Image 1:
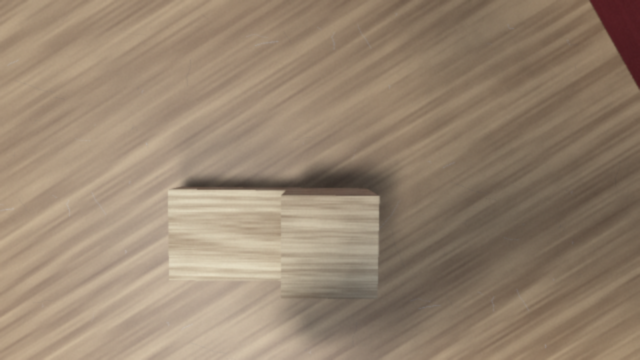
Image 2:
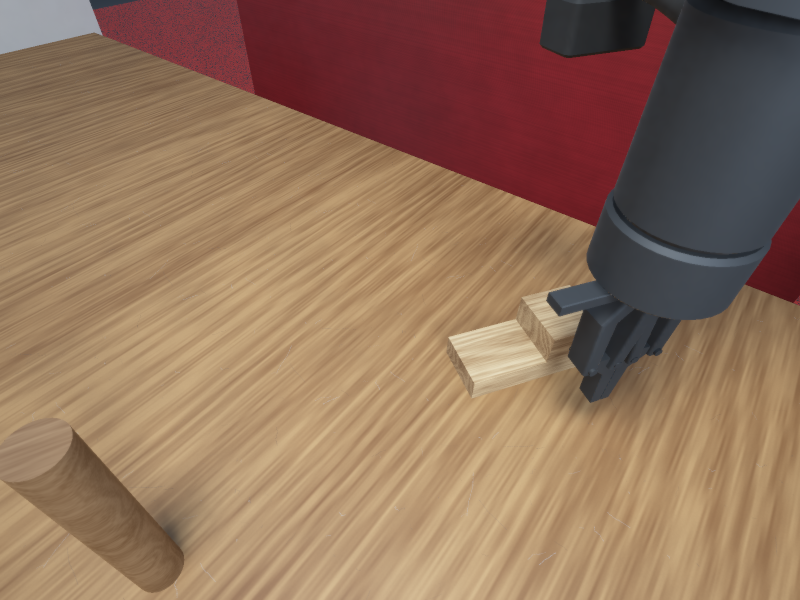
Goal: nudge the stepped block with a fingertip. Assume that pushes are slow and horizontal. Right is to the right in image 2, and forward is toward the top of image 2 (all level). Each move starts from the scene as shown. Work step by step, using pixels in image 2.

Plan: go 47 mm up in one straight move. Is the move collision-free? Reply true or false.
Path of the gripper's tip: (593, 392) to (621, 339)
Height above the table: 33 mm to 79 mm
Nothing is in the way.
Answer: true

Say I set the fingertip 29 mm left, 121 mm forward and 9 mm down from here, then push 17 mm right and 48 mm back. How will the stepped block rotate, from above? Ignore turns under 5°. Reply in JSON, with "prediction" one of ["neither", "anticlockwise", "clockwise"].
Center of mass: (533, 340)
Path: (507, 266) to (543, 311)
Looking along the push, its line passes 15 mm left of the center of mass.
Pushing on the left turns it clockwise.
Answer: {"prediction": "clockwise"}

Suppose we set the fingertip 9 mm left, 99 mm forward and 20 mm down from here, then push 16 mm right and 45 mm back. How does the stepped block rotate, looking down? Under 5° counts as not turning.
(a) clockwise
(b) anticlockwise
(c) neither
Center of mass: (533, 340)
Path: (535, 297) to (572, 343)
Looking along the push, its line passes 26 mm left of the center of mass.
Pushing on the left turns it clockwise.
Answer: a
